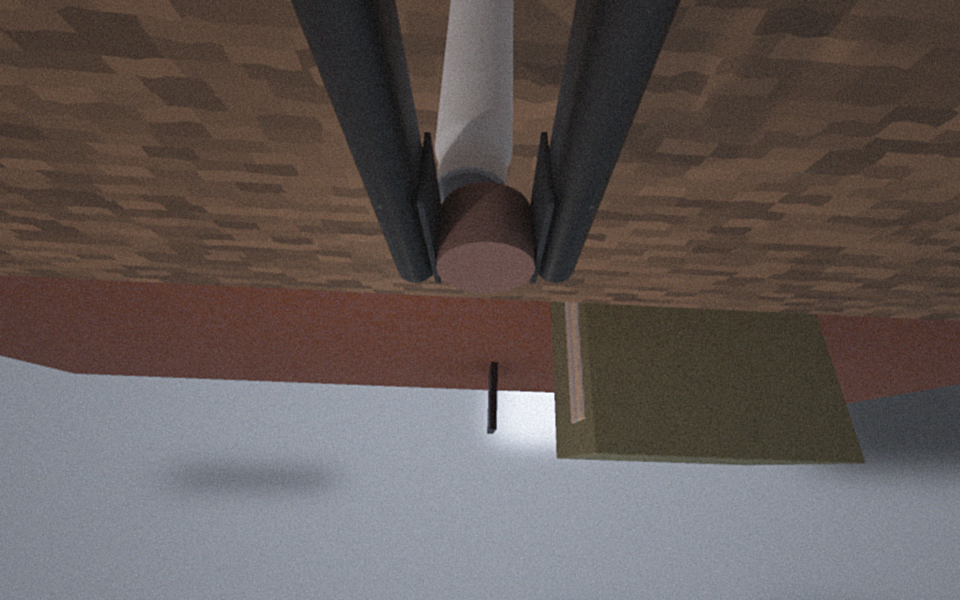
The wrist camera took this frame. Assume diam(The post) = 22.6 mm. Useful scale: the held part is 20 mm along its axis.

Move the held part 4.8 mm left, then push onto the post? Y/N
No. Swing the held part's back end 3.0° farther from the camera, pivoting on its leading end. Then make that move, and guide it straight on.
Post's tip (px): (471, 193)
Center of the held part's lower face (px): (485, 213)
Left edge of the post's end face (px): (437, 191)
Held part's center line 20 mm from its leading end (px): (485, 269)
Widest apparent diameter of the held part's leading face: 91 px
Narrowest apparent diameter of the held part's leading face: 59 px
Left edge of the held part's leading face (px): (440, 212)
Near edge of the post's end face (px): (471, 168)
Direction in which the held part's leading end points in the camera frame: [0.00, -0.90, 0.44]
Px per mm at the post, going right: 3.1
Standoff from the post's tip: 7.8 mm
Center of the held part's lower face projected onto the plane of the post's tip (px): (486, 193)
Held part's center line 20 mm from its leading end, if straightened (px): (483, 270)
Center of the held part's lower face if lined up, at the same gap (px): (470, 213)
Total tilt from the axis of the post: 3.4°
